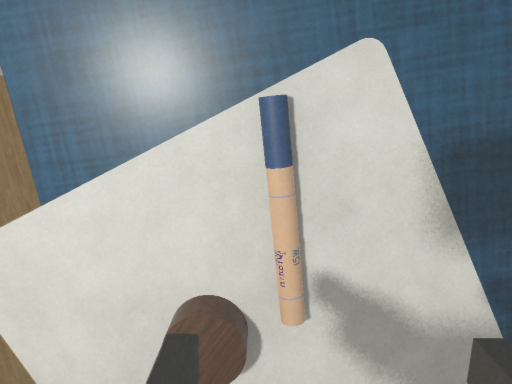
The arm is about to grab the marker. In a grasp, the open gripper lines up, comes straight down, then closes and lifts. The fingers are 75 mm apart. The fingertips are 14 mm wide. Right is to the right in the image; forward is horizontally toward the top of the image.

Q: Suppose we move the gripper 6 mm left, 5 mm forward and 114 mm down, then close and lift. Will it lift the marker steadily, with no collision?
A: No.

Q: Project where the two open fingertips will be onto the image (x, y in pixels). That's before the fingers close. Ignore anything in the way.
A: (220, 218) and (349, 219)
